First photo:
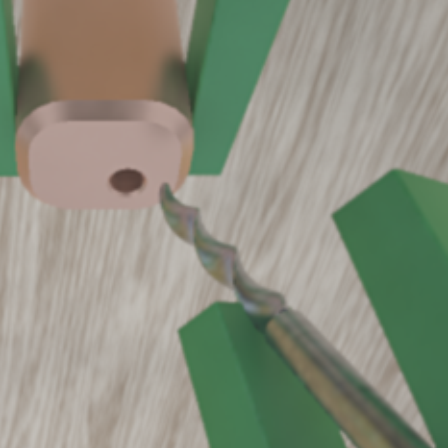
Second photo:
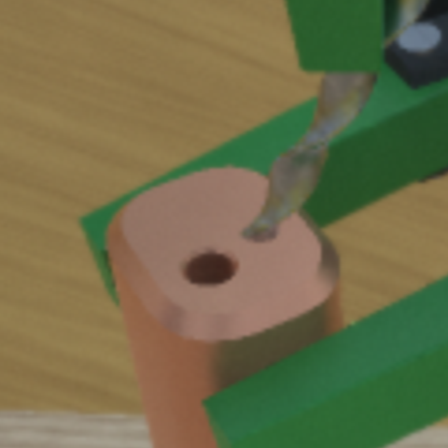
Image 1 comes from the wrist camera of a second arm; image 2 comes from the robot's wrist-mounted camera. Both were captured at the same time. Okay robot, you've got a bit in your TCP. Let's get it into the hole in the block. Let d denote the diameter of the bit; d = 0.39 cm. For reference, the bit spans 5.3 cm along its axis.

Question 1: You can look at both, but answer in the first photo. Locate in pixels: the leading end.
(165, 197)
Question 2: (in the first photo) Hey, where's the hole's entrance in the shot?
(127, 183)
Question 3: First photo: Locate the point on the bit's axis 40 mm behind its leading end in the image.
(350, 400)
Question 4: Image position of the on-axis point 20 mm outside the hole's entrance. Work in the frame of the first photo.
(134, 314)
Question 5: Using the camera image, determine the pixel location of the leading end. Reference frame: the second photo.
(259, 234)
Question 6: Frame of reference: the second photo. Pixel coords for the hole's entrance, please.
(209, 266)
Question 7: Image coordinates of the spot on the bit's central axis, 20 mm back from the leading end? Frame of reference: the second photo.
(363, 57)
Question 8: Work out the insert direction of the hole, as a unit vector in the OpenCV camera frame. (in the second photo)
[-0.03, 0.64, 0.77]
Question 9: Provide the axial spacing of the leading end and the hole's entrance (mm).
5.5 mm
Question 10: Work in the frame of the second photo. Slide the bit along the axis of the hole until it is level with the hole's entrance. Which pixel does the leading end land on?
(264, 281)
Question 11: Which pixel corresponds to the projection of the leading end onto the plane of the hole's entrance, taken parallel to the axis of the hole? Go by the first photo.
(162, 164)
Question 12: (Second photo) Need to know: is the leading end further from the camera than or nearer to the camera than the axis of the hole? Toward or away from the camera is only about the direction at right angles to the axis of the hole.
Nearer
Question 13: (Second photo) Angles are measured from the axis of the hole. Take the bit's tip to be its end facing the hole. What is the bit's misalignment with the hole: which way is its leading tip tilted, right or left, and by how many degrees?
Left, 27 degrees
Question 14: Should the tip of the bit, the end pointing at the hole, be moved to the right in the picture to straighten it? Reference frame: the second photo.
Yes
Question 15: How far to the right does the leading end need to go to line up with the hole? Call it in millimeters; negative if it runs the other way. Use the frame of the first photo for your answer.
-4.5
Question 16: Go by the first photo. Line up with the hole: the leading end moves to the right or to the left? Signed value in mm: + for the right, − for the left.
-4.5
